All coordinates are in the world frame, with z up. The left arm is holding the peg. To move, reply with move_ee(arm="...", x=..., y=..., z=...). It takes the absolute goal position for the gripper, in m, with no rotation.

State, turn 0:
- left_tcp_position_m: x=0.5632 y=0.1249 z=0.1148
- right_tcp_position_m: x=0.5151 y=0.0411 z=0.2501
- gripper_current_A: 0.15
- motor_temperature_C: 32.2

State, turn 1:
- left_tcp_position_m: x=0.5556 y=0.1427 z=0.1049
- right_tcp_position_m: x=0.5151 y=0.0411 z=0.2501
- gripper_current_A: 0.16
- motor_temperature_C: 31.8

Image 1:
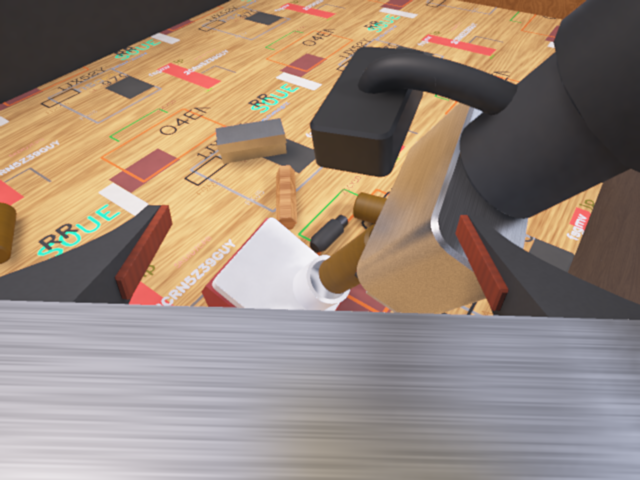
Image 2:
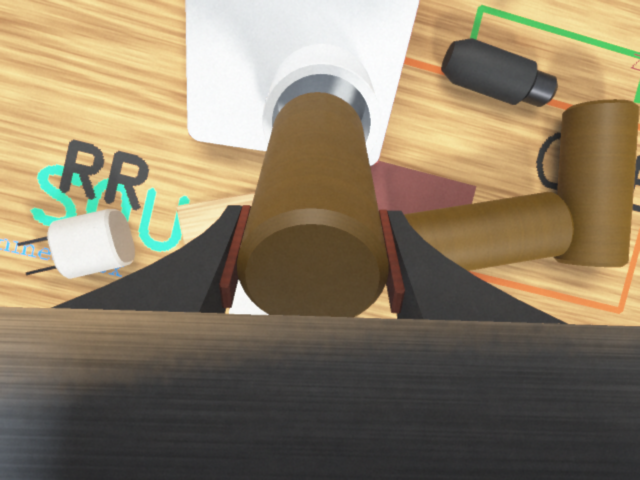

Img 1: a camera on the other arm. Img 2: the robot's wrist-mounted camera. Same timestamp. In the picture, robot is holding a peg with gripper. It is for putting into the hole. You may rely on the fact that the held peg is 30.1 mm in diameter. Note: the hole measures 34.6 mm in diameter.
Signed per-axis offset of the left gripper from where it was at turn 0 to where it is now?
x=-0.0076 y=0.0178 z=-0.0099
